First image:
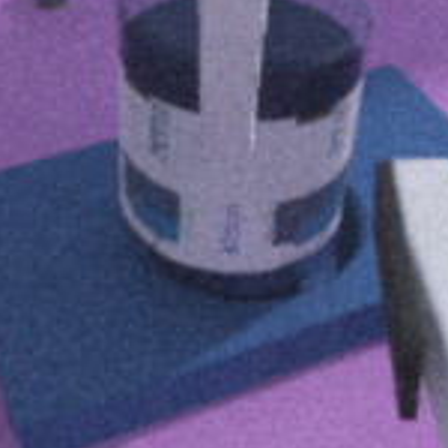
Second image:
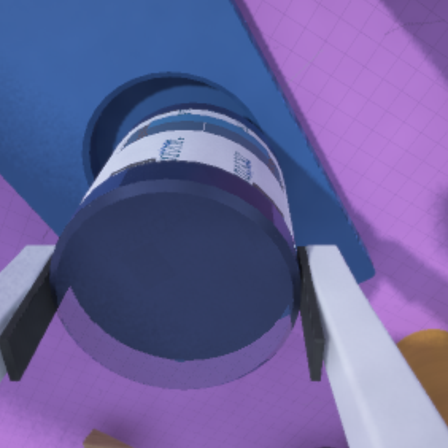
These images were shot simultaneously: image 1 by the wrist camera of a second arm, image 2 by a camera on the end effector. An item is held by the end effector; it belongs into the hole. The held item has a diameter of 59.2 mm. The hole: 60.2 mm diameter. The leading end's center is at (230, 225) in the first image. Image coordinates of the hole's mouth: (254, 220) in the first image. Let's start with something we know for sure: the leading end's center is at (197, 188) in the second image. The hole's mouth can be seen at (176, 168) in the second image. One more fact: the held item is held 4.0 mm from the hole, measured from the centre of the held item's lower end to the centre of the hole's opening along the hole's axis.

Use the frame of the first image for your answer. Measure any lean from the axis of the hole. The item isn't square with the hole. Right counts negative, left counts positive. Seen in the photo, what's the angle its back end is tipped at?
-5°
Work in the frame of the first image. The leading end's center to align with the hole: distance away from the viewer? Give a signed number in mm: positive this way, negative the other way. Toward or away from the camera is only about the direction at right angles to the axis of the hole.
6.4
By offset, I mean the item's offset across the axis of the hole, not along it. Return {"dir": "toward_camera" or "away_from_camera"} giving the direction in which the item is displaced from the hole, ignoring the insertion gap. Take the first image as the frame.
{"dir": "toward_camera"}
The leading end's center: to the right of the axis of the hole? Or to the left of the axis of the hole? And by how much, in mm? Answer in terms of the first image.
left, 6.8 mm
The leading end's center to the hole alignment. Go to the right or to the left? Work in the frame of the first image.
right
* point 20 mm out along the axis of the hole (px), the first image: (253, 164)
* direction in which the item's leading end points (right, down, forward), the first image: [-0.09, 0.75, 0.65]
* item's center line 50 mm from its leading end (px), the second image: (183, 260)
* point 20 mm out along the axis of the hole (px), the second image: (171, 195)
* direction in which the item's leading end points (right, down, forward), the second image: [0.00, -0.53, 0.85]
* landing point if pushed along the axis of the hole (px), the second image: (198, 183)
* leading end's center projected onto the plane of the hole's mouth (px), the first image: (230, 235)
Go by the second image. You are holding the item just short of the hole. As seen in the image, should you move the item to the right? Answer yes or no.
No
